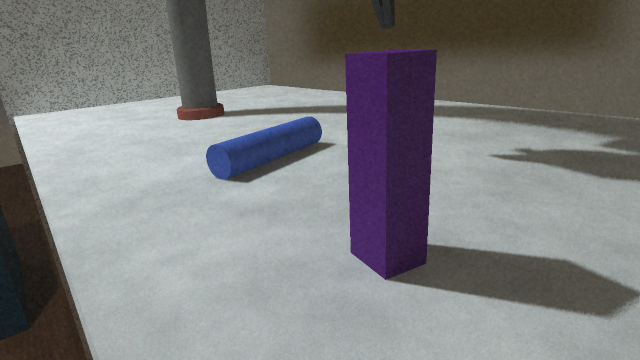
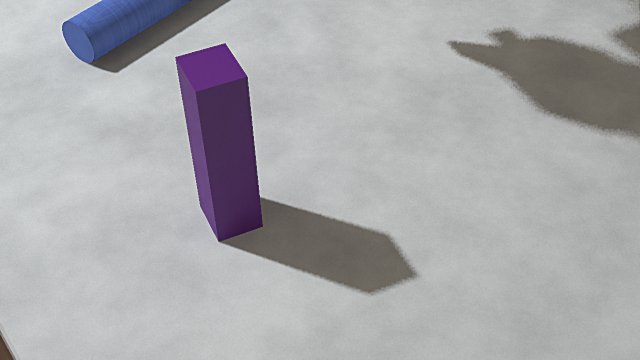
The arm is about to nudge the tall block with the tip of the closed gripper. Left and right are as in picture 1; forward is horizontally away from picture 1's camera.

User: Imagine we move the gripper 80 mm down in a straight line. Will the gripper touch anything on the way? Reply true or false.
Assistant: false
